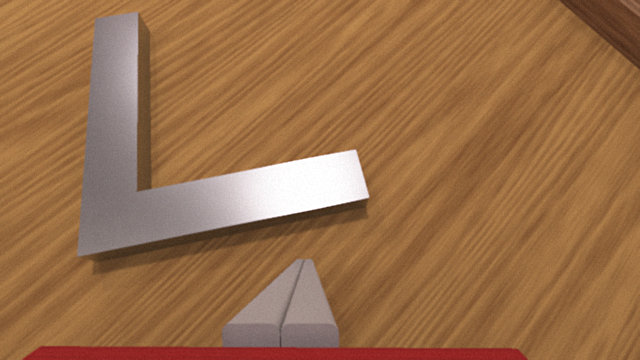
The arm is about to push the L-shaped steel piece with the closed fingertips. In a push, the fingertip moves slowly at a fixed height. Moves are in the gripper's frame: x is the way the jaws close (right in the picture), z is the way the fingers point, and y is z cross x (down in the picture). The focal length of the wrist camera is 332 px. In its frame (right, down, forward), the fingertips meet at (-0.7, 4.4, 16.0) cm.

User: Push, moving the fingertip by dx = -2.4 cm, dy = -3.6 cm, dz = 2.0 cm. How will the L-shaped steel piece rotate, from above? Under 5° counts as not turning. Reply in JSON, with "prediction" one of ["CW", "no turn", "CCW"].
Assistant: {"prediction": "CCW"}

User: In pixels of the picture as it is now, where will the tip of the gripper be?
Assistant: (260, 191)

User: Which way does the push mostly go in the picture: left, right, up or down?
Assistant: up
